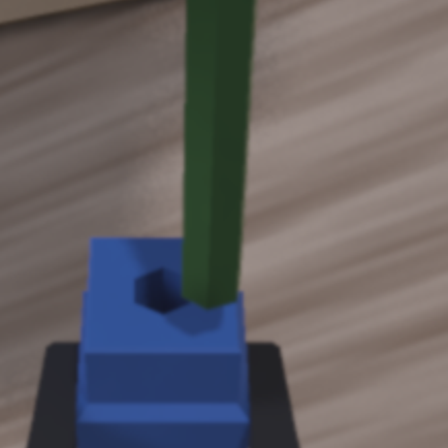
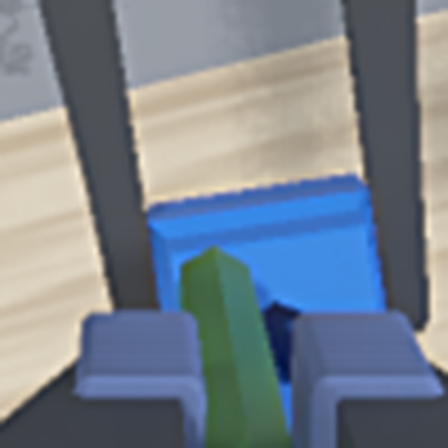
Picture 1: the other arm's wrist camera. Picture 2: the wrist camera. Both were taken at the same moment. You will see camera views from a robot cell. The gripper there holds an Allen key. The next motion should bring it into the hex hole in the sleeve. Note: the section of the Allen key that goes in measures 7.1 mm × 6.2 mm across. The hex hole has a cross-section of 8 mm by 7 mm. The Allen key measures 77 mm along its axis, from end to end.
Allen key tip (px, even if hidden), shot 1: (211, 291)
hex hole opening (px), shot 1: (163, 290)
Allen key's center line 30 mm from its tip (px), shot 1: (219, 59)
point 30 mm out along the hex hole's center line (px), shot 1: (163, 84)
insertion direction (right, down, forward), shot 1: [0.00, 0.64, 0.77]
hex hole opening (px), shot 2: (281, 343)
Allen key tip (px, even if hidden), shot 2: (213, 283)
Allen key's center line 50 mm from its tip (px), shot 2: (239, 440)
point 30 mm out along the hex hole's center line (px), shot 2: (303, 418)
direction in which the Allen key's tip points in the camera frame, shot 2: [0.00, -0.25, 0.97]
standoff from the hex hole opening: 8 mm
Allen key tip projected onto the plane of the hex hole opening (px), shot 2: (210, 268)
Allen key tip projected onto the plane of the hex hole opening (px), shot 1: (209, 338)
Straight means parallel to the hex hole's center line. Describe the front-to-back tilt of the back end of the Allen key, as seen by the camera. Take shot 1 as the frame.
Leaning away from the camera
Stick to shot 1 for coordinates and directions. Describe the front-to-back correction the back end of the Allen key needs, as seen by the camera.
Leaning toward the camera
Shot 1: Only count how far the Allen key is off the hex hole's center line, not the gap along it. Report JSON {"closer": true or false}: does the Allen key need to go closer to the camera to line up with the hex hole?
{"closer": false}
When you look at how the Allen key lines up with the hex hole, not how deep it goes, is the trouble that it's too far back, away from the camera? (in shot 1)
No
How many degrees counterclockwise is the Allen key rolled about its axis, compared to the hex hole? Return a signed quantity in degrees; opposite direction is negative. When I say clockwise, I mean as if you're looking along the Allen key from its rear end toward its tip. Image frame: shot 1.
-9
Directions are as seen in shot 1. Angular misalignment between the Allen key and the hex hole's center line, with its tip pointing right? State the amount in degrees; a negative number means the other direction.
0
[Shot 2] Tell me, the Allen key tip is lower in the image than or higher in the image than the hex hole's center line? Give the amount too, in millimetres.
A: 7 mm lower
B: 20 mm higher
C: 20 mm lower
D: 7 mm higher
D
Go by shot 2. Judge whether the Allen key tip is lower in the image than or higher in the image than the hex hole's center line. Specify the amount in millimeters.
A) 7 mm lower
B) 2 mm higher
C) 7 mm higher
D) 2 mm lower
C
